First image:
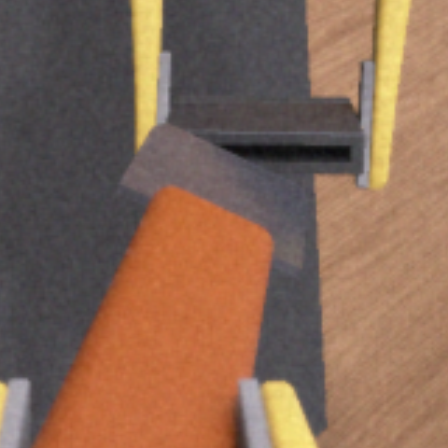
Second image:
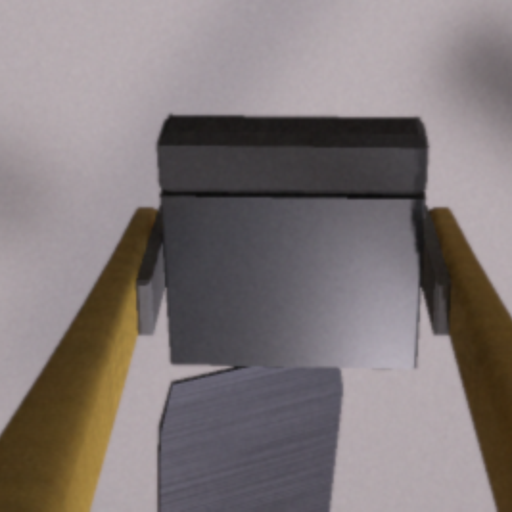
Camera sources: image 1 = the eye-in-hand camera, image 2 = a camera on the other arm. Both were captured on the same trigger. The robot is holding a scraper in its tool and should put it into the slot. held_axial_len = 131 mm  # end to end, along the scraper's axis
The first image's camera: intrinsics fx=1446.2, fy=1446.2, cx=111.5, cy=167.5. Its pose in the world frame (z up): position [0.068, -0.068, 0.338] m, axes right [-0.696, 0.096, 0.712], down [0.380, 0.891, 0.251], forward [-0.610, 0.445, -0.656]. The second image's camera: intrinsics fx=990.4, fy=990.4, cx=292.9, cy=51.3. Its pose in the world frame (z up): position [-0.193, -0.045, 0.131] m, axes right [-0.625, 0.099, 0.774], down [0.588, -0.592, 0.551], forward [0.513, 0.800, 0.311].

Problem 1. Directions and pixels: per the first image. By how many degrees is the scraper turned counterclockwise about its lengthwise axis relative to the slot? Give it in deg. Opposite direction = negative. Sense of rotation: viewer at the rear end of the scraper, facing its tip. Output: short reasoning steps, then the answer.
Across its tip, its midline runs from [166, 125] to [297, 186]
Matched to the slot, that would run from [160, 153] to [304, 157]
So it's rolled about 24° clockwise
Answer: -24
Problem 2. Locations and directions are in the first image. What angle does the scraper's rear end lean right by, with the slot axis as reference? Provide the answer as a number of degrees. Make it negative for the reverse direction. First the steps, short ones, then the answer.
Tip at [232, 155]
50 mm back along its center line: [203, 246]
If it were straight, that would be at [229, 237]
The difference has a component of 26.1 px left
At about 7.56 px/mm, that's 26.1 / 7.56 = 3.5 mm
Its rear end leans asin(3.5 / 50) = 4° that way, so its tip points right
Answer: -4
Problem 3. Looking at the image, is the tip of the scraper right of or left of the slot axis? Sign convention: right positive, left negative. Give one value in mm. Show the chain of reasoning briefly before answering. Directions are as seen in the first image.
Tip at [232, 155], slot at [263, 153]
Gap along the axis ≈ 2.2 mm
Pushed straight in, it lands at [232, 152]
Its miss has a component of 31.3 px left
Scale that way ≈ 6.0 px/mm
Offset = 31.3 / 6.0 = 5.2 mm
Answer: -5.2
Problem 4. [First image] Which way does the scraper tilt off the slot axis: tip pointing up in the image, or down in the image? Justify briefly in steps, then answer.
Tip at [232, 155]
50 mm back along its center line: [203, 246]
If it were straight, that would be at [229, 237]
The difference has a component of 9.9 px down in the image
At about 7.26 px/mm, that's 9.9 / 7.26 = 1.4 mm
Its rear end leans asin(1.4 / 50) = 2° that way, so its tip points up in the image
Answer: Up
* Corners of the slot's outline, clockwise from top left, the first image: [175, 143], [352, 145], [351, 162], [175, 160]
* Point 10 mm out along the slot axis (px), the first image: [264, 166]
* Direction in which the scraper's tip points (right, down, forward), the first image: [0.16, -0.25, 0.96]
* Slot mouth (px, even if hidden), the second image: [293, 351]
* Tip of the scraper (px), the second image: [256, 363]
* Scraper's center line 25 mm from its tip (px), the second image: [248, 493]
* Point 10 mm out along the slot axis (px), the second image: [294, 408]
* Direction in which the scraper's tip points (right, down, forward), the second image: [0.06, -0.91, -0.41]
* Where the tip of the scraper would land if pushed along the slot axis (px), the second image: [256, 350]
